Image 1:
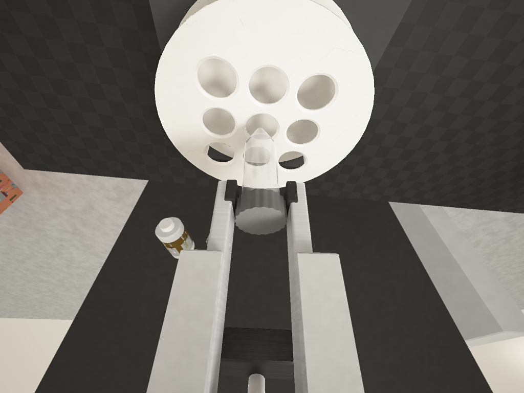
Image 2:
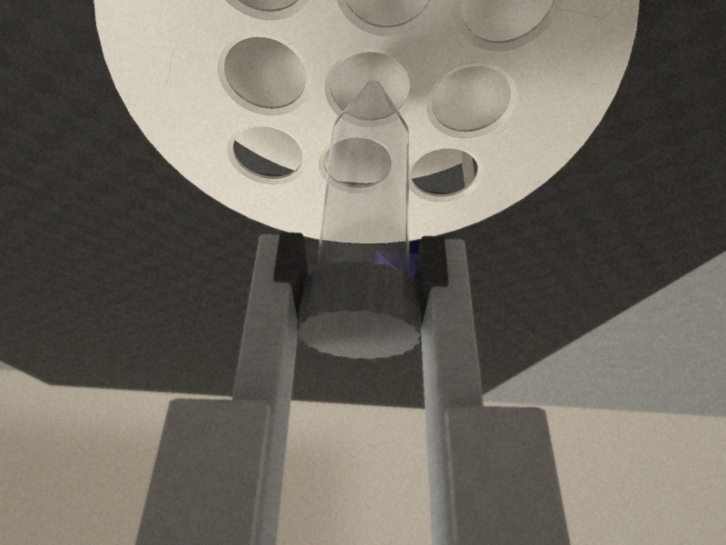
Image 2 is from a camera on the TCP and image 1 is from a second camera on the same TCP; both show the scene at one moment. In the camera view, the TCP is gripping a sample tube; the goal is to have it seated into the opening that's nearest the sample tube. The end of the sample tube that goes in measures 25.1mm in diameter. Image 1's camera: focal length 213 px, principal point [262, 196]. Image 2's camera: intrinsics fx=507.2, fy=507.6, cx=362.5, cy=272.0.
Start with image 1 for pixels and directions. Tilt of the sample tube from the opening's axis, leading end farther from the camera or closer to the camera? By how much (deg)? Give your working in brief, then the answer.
If it were straight, the sample tube would be seen about 39° from end-on
It's seen about 34° from end-on
Its tail end leans 39 - 34 = 5° closer to the camera, so its leading end points farther from the camera
=> Farther, 5 deg
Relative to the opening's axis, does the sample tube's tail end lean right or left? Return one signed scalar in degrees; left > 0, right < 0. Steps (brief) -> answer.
Leading end at [260, 130]
50 mm back along its center line: [260, 171]
If it were straight, that would be at [258, 175]
The difference has a component of 2.0 px right
At about 1.37 px/mm, that's 2.0 / 1.37 = 1.5 mm
Its tail end leans asin(1.5 / 50) = 2° that way, so its leading end points left
=> -2
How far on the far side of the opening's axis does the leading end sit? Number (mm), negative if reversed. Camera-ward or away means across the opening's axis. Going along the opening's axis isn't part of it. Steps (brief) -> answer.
Image 1: leading end at [260, 130], opening at [261, 129]
Image 2: leading end at [373, 87], opening at [370, 90]
Let g be the gap along the axis, d the offset away from image 1's camera, and s the offset to the right in image 1
s ≈ -1.0 mm
In image 1 it looks 1.6 mm out along the axis: 0.62 g + 0.79 d = 1.6
In image 2 it looks -1.1 mm out along the axis: 0.59 g - 0.81 d - 0.02 s = -1.1
Solving: g = 0.4 mm, d = 1.7 mm
=> 1.7
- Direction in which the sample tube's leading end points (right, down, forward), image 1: [-0.01, -0.78, 0.62]
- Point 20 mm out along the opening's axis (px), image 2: [369, 129]
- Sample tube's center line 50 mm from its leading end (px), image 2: [366, 203]
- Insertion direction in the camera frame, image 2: [0.02, -0.83, 0.56]
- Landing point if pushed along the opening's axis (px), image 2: [373, 86]
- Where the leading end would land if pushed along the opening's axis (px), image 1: [260, 130]
